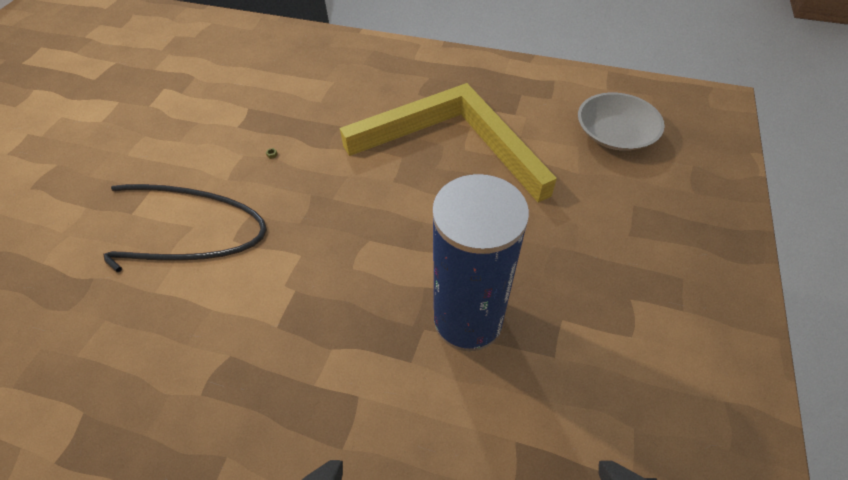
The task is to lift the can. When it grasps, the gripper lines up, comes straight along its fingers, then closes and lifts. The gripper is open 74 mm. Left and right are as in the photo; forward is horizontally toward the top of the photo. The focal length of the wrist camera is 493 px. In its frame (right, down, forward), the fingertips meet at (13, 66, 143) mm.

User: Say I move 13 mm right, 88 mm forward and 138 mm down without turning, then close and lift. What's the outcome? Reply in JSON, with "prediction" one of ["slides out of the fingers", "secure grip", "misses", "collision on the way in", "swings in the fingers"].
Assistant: {"prediction": "misses"}

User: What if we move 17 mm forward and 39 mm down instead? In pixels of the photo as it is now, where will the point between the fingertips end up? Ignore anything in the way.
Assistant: (461, 438)
